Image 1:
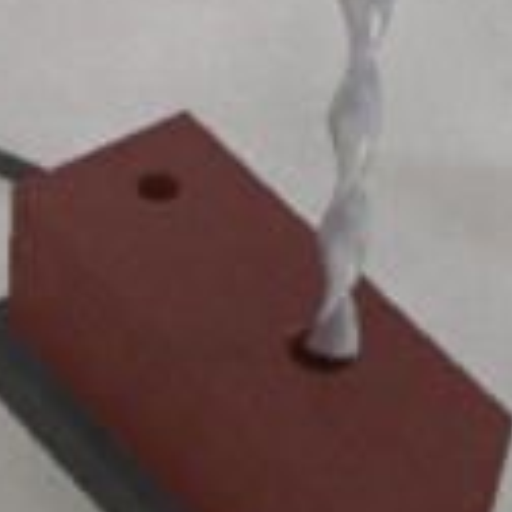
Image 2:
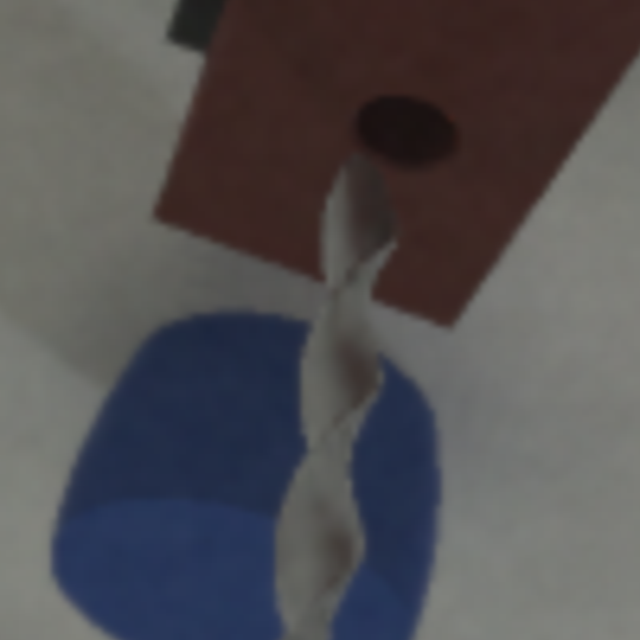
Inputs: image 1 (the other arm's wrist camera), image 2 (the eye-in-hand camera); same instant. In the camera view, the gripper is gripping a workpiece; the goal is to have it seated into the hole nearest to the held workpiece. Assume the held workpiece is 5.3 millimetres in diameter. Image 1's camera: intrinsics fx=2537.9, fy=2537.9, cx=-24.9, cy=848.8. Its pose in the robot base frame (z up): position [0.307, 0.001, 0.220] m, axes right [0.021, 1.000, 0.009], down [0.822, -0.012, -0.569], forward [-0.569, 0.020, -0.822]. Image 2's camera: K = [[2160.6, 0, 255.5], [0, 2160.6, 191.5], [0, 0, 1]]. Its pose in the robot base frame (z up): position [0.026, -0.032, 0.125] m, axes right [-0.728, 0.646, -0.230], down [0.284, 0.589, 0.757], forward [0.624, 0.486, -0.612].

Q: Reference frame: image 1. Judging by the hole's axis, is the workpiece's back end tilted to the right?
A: no

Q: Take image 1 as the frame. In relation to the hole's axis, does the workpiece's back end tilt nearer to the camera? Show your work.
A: If it were straight, the workpiece would be seen about 46° from end-on
It's seen about 55° from end-on
Its back end leans 55 - 46 = 9° further from the camera, so its leading end points nearer to the camera
Answer: no

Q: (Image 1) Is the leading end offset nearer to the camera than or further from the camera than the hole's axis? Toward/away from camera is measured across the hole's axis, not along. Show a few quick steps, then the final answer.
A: Image 1: leading end at (332, 348), hole at (321, 346)
Image 2: leading end at (367, 180), hole at (404, 134)
Let g be the gap along the axis, d the offset away from image 1's camera, and s the offset to the right in image 1
s ≈ 1.1 mm
In image 1 it looks -0.1 mm out along the axis: 0.73 g + 0.69 d = -0.1
In image 2 it looks 3.7 mm out along the axis: 0.76 g - 0.37 d + 0.53 s = 3.7
Solving: g = 2.7 mm, d = -3.0 mm
Answer: nearer

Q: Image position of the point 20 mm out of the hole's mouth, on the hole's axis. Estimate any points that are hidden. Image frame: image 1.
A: (346, 199)

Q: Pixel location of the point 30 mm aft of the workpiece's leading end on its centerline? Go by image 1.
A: (357, 88)

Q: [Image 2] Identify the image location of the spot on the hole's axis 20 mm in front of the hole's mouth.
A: (345, 369)

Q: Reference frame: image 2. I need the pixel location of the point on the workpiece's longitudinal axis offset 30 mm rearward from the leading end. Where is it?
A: (322, 527)

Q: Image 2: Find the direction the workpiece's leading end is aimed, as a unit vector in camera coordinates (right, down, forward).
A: [0.13, -0.69, 0.72]

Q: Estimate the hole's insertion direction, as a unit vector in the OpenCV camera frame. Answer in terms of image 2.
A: [0.23, -0.76, 0.61]

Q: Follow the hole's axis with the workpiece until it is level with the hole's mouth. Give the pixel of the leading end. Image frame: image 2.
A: (375, 152)

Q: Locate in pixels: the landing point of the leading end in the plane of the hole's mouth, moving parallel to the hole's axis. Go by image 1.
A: (329, 366)
